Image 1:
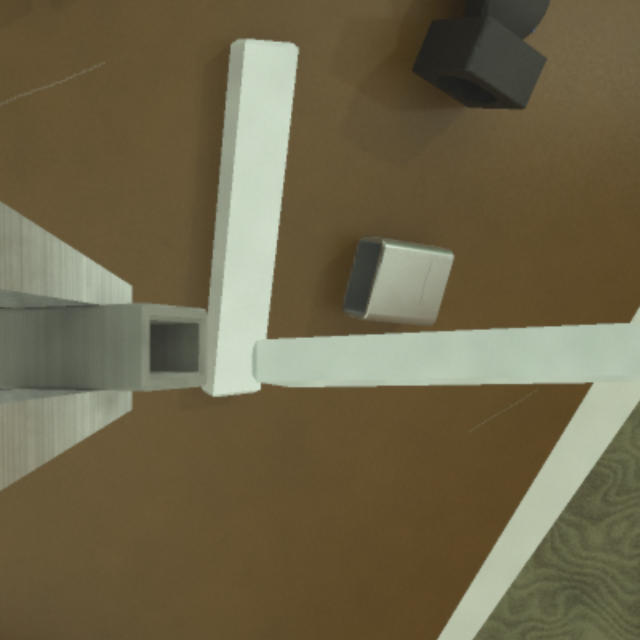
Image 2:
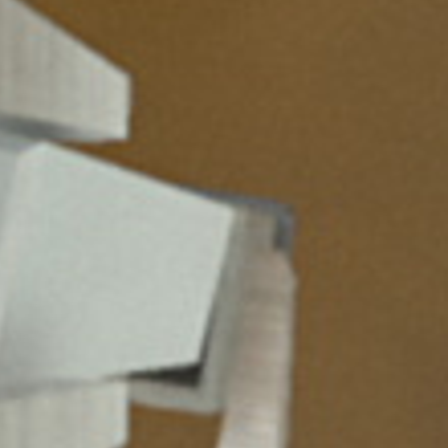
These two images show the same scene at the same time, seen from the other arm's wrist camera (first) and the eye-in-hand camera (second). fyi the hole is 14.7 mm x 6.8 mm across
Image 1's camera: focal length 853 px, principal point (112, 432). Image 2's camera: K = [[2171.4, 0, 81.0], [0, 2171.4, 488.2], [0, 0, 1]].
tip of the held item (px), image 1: (268, 364)
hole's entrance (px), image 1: (178, 347)
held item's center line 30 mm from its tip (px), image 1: (532, 357)
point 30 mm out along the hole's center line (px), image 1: (418, 345)
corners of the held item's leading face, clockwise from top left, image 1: (252, 348), (282, 355), (282, 380), (252, 375)
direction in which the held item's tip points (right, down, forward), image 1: [-0.86, -0.01, 0.50]
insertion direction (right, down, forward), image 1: [-0.86, -0.04, 0.51]
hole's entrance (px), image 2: (174, 303)
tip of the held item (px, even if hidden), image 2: (188, 279)
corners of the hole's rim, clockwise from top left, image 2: (150, 215), (225, 226), (199, 390), (125, 378)
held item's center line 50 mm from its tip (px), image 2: (63, 266)
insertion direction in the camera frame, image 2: [0.17, -0.10, 0.98]
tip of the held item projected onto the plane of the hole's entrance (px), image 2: (204, 278)
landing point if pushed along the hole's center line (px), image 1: (187, 364)
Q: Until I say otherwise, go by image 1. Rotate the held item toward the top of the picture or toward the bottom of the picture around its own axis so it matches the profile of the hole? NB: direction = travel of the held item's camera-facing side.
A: down
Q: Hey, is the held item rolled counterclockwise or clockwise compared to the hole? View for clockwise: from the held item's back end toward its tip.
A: clockwise
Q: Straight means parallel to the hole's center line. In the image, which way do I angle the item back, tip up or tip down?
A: Tip up
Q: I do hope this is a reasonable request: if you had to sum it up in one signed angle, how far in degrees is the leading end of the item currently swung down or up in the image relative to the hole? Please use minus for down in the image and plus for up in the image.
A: -2°
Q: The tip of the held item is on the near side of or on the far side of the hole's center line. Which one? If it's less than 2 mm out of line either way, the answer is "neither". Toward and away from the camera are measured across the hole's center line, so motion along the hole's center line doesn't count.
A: far side
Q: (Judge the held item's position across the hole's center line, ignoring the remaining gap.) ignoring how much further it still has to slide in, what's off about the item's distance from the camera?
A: it's too far
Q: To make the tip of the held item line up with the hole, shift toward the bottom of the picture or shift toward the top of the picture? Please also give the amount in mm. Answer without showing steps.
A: up, 2.3 mm
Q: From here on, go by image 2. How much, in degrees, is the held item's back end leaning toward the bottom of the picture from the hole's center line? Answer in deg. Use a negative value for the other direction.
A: -1
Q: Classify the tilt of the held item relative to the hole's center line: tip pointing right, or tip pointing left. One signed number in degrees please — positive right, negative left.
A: 2
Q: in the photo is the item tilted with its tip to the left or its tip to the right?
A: right
